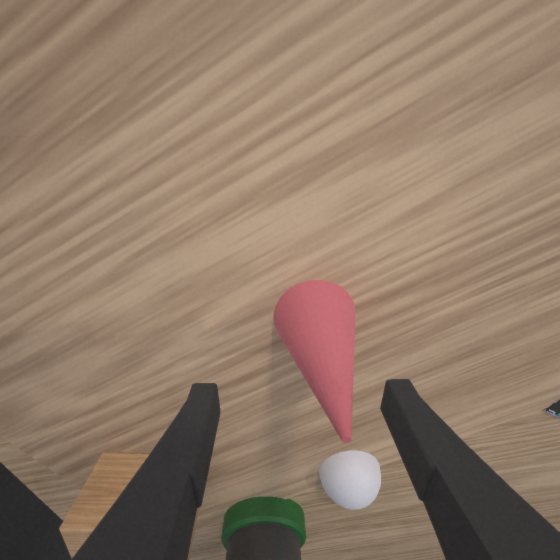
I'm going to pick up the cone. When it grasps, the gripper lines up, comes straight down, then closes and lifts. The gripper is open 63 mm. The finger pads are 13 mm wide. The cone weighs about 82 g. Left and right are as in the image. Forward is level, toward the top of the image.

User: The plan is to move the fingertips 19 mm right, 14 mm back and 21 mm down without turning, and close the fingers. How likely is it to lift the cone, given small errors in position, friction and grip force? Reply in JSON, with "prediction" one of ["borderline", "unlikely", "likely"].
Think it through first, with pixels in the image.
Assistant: Open fingertips: [269, 384] and [400, 381]
Their height above the table: 69 mm
Way in: clear.
The fingers overlap it by 24 mm from their tips.
Width at the pads: 17 mm
Once gripped, the pads press on it about 15° from head-on.
Weight: about 82 g
Center of mass: [319, 338], 4 mm horizontally from the middle of where it's gripped
The pads can hold that.
Answer: {"prediction": "likely"}
